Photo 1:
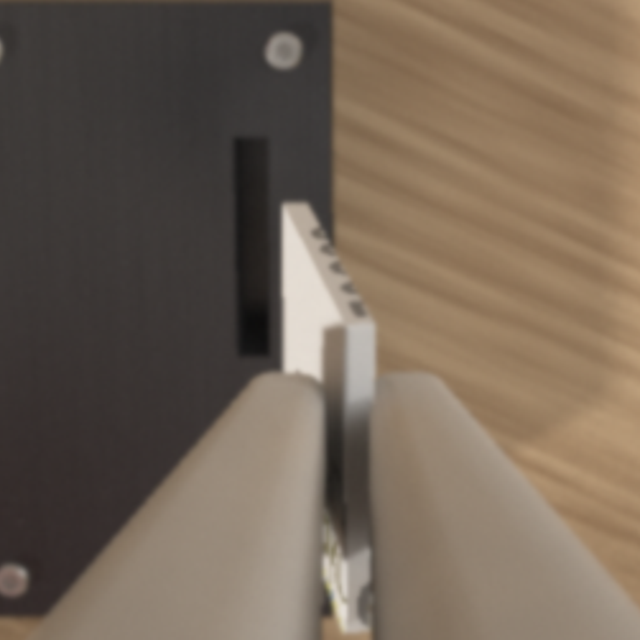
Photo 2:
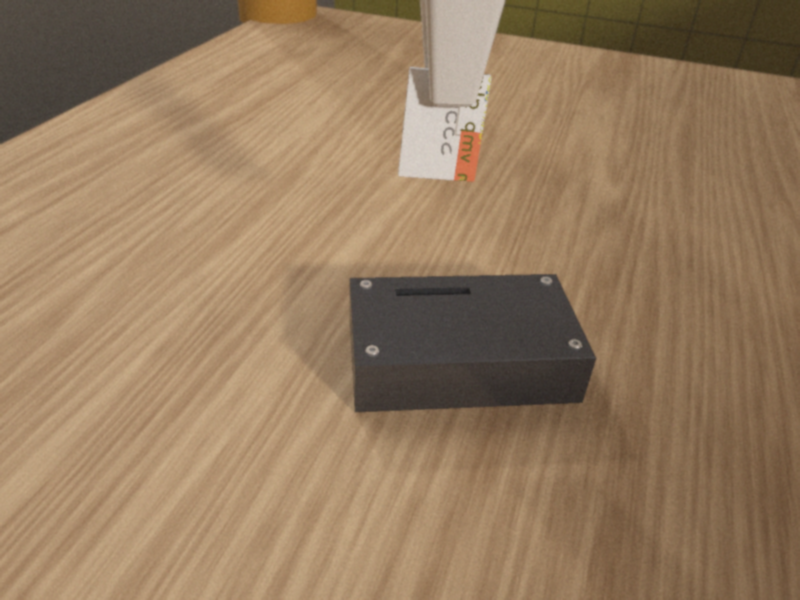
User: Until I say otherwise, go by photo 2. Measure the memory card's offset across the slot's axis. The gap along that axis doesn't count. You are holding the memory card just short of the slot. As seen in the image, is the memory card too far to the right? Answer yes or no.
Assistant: No
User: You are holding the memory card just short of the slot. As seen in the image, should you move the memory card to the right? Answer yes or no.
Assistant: Yes
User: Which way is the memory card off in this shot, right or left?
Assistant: It's off to the left.
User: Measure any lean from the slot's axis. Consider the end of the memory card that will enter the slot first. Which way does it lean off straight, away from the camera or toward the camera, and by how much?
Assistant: Toward the camera, 11°
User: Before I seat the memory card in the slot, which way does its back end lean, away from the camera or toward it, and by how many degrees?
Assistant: Away from the camera, by 11 degrees.
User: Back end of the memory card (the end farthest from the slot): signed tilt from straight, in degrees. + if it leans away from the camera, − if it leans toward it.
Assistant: 11°
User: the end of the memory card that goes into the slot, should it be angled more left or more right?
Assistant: right
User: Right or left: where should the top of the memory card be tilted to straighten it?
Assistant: left
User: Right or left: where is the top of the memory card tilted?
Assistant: right
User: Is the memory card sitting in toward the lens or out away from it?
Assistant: out
